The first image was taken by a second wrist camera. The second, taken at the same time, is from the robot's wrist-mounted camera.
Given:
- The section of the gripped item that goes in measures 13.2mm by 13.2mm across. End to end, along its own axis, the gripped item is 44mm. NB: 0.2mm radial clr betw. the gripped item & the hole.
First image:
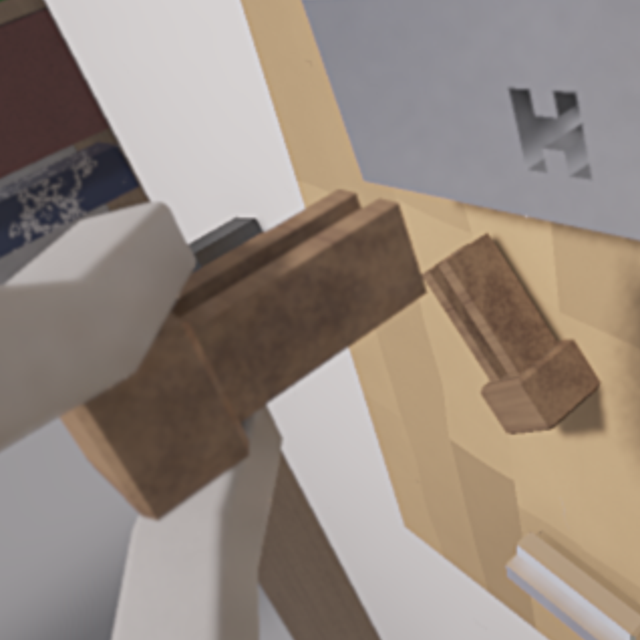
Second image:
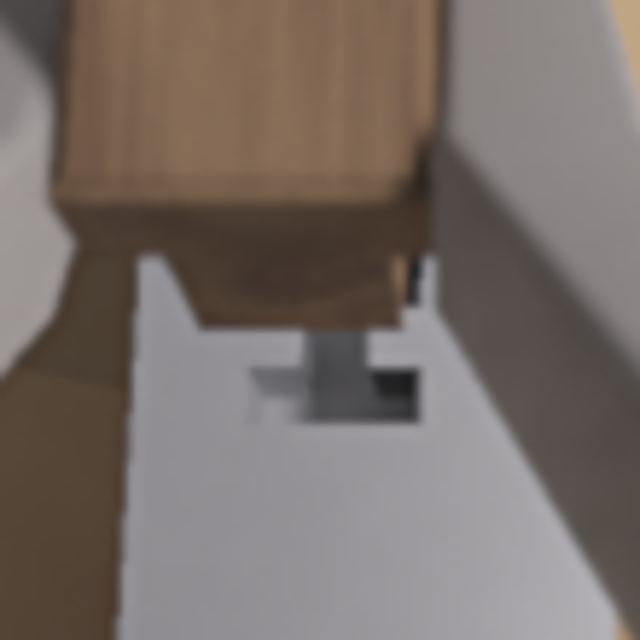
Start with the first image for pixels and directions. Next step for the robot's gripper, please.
It's lined up and straight, so slide it straight in.

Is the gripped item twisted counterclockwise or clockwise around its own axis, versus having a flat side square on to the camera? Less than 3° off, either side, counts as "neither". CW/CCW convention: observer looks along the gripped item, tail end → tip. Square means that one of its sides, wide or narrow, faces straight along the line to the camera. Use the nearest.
Clockwise

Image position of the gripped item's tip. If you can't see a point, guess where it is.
(382,240)

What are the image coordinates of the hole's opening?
(549,133)

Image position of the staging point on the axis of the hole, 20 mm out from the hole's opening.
(456,193)

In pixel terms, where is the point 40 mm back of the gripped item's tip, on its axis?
(114,410)

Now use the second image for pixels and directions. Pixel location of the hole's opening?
(335,337)

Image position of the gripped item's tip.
(304,231)

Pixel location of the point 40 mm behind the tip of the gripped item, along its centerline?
(252,39)

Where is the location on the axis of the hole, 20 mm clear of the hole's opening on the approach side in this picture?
(318,281)

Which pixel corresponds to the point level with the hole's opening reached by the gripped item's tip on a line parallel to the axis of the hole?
(335,335)

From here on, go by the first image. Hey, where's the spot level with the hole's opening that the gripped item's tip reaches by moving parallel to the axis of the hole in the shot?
(548,133)
